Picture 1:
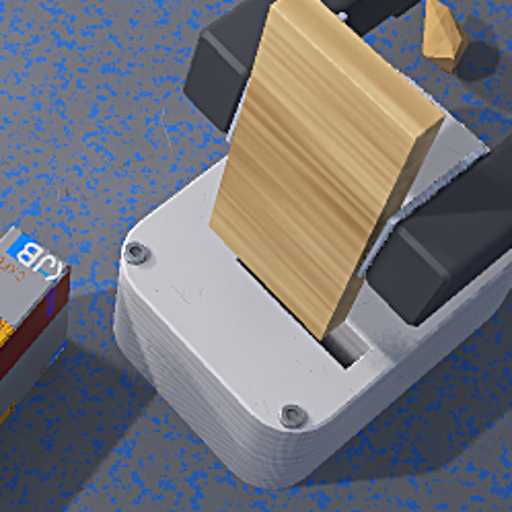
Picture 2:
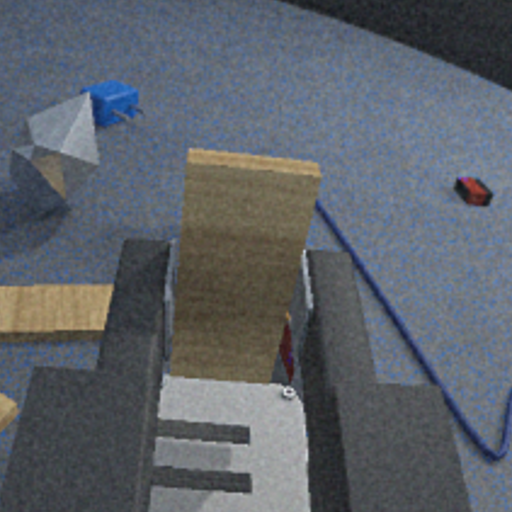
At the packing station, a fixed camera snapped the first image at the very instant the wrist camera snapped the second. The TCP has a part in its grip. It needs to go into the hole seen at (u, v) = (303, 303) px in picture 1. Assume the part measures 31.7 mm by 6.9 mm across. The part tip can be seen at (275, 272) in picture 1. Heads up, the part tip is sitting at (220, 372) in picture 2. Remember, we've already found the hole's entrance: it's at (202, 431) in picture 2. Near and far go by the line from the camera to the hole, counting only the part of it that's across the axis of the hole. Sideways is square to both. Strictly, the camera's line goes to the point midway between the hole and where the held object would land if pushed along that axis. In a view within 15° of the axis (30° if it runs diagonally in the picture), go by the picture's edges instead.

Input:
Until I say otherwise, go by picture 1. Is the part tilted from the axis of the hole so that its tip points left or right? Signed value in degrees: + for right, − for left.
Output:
-2
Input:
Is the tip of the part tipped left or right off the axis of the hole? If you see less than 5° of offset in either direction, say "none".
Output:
none
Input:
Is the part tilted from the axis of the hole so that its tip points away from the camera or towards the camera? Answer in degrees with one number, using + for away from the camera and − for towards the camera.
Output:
-1
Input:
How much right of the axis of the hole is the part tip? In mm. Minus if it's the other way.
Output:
-7.1
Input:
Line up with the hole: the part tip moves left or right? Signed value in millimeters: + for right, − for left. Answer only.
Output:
7.1
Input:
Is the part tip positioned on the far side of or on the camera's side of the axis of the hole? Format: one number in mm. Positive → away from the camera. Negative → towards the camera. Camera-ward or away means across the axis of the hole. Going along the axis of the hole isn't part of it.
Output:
-6.0
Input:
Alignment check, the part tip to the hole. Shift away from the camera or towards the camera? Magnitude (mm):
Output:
Away, 6.0 mm
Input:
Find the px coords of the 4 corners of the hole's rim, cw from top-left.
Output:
(236, 259), (262, 239), (371, 347), (345, 369)
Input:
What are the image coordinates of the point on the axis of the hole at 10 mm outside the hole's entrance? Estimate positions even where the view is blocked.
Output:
(310, 282)
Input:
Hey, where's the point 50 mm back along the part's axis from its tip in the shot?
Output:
(324, 145)
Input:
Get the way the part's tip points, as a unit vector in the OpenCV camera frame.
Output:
[-0.03, 0.52, 0.85]
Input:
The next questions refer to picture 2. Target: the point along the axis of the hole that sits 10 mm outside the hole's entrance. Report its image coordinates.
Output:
(205, 413)
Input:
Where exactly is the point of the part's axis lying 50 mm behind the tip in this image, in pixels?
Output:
(239, 250)
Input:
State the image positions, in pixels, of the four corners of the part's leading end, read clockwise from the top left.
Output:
(171, 360), (268, 368), (269, 384), (170, 377)
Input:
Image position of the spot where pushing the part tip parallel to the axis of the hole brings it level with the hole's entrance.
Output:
(212, 411)
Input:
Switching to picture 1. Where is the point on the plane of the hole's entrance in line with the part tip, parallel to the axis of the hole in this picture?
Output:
(262, 316)
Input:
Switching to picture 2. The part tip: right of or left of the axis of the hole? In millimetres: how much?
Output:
Right, 2.2 mm
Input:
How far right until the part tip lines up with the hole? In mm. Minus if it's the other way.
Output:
-2.2
